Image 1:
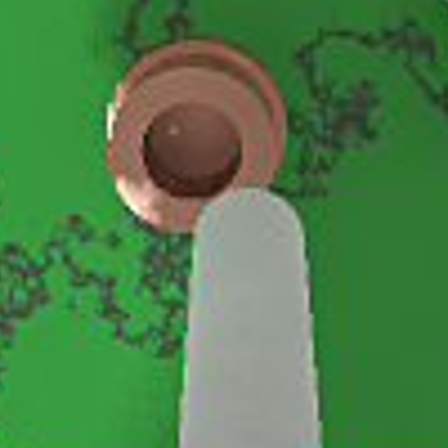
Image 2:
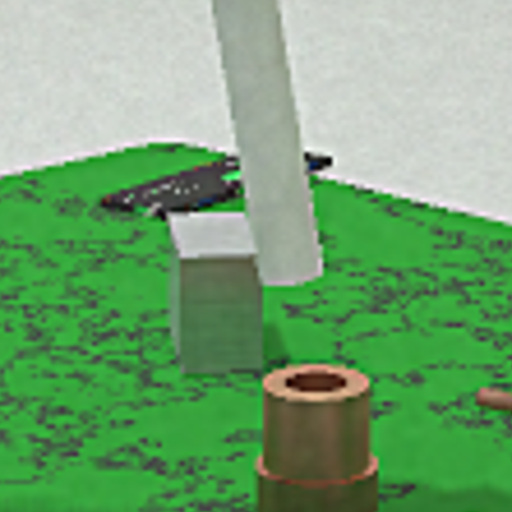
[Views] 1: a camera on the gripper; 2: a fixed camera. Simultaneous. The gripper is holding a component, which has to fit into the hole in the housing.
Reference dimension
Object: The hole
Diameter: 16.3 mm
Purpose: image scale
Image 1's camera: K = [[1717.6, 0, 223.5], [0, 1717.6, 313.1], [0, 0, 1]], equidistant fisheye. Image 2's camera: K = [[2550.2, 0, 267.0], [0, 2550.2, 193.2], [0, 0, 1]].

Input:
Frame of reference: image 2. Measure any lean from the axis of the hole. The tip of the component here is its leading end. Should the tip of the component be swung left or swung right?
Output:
It should be swung left.
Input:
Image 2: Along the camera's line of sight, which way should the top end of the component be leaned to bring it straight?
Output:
Away from the camera
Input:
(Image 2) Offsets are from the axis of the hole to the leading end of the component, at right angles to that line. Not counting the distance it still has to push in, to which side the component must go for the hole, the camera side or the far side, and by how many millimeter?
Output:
To the far side, 11 mm.
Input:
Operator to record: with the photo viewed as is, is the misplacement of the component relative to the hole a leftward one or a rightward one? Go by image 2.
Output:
Leftward
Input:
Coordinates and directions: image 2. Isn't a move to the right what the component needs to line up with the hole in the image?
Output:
Yes
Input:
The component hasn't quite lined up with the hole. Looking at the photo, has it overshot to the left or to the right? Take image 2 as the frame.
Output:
It has overshot to the left.
